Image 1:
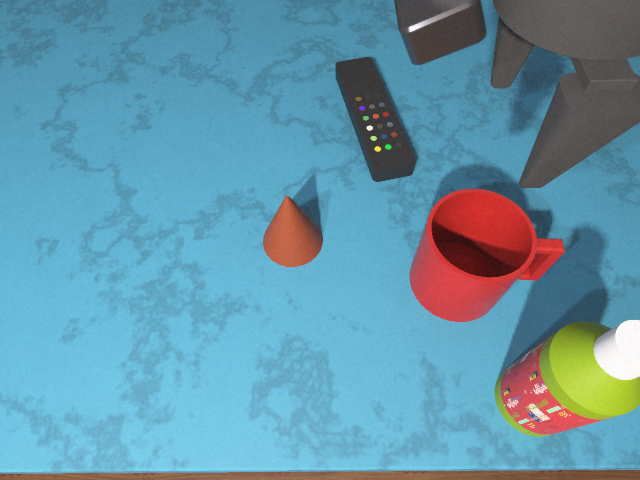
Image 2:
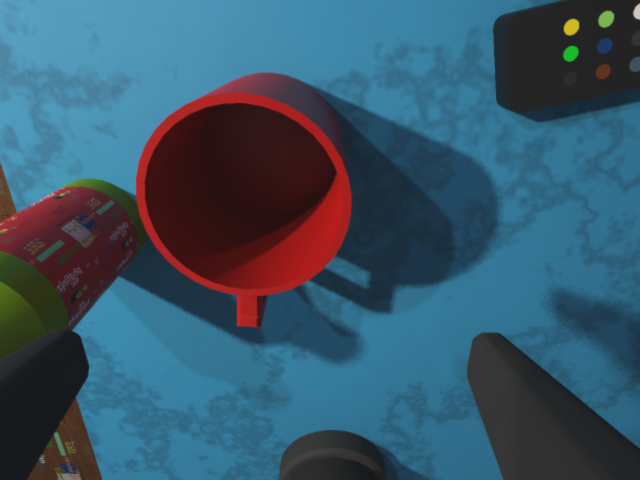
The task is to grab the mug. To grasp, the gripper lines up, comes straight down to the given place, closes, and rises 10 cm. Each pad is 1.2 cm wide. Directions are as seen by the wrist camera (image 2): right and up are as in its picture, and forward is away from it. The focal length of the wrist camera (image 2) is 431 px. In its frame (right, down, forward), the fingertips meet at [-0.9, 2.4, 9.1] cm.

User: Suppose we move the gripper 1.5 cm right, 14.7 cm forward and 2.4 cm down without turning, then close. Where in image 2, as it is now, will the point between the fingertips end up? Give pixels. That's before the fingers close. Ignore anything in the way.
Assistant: [330, 326]

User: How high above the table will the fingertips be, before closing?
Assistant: 5.8 cm

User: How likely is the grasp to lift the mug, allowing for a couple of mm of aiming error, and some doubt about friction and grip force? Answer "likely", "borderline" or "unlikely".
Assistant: unlikely

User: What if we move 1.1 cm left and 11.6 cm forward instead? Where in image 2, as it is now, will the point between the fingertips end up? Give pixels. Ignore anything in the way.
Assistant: [277, 289]

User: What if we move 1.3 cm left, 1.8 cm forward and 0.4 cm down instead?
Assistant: [233, 351]

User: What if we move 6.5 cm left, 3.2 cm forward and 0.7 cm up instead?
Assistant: [61, 300]

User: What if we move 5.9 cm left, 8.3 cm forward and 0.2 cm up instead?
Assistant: [149, 293]

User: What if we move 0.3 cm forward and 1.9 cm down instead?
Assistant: [277, 436]

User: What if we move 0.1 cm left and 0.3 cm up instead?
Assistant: [273, 338]

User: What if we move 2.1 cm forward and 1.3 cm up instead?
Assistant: [284, 281]

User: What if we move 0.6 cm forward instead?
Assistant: [279, 346]
